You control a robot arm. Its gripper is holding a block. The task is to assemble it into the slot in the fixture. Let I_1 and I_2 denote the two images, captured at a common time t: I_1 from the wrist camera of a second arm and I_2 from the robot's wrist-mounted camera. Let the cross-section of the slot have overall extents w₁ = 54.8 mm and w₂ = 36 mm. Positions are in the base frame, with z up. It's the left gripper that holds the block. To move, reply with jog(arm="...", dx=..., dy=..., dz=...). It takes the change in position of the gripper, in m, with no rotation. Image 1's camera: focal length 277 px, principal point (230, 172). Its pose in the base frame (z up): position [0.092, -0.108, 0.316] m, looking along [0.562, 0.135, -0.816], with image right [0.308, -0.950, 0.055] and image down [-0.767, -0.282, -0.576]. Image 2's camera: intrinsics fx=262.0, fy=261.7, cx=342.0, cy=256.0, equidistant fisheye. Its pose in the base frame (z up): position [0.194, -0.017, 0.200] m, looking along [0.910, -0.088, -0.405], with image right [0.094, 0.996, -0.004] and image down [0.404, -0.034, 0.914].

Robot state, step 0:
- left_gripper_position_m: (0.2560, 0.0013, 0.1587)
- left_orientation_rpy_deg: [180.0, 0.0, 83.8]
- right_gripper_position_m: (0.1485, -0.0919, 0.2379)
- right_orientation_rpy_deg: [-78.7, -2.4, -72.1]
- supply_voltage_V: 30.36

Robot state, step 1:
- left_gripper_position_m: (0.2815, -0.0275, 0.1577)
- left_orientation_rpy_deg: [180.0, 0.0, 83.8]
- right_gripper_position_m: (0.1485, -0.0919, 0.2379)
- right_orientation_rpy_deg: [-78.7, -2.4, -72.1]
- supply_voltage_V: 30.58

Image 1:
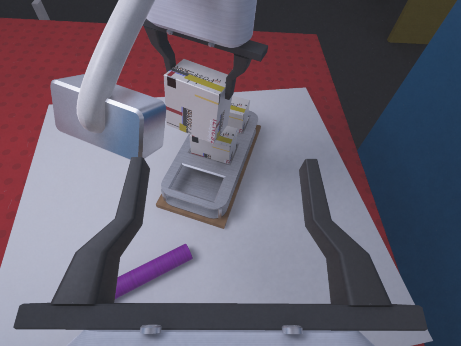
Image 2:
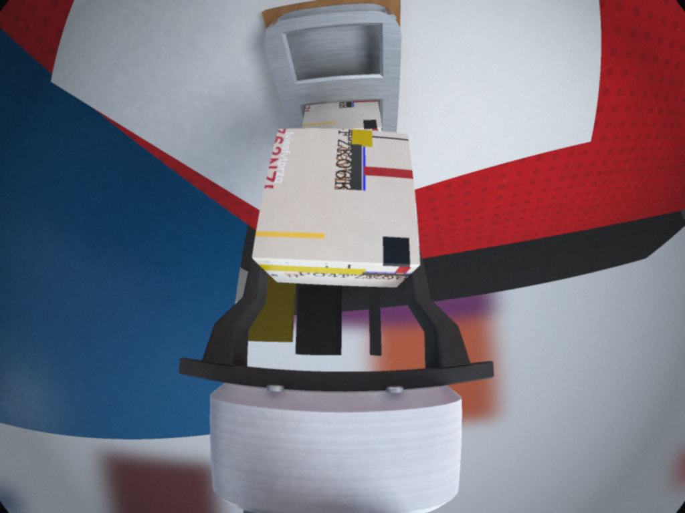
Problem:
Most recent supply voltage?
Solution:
30.58 V
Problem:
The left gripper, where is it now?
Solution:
(0.2815, -0.0275, 0.1577)
